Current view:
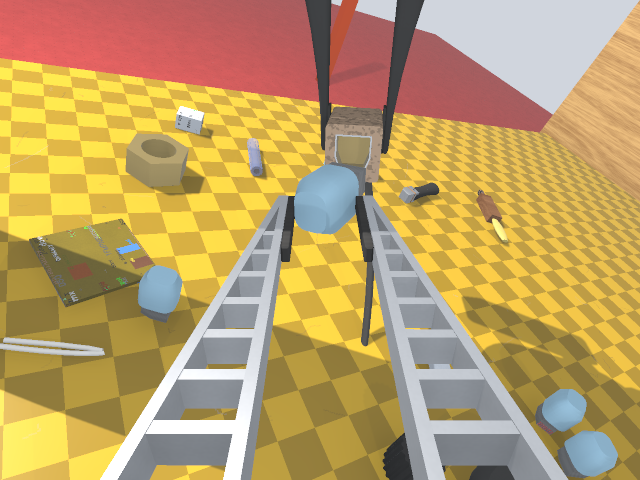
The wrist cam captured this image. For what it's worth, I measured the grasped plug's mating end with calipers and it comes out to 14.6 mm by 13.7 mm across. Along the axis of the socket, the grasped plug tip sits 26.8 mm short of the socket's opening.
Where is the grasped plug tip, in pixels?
[348, 183]
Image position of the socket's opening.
[352, 154]
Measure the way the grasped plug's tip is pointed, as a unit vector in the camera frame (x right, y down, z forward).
[0.48, -0.43, 0.76]
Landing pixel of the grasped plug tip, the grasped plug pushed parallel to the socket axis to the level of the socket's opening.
[352, 159]
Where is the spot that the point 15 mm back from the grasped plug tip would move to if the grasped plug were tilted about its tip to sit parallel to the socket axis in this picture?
[345, 200]
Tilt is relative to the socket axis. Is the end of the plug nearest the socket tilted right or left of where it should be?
right
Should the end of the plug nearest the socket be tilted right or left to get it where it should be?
left
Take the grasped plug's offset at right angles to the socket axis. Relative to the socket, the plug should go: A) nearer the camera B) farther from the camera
A
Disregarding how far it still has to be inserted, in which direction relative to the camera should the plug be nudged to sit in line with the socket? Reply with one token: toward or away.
toward
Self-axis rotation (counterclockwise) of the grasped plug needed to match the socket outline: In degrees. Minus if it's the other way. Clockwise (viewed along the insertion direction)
-1
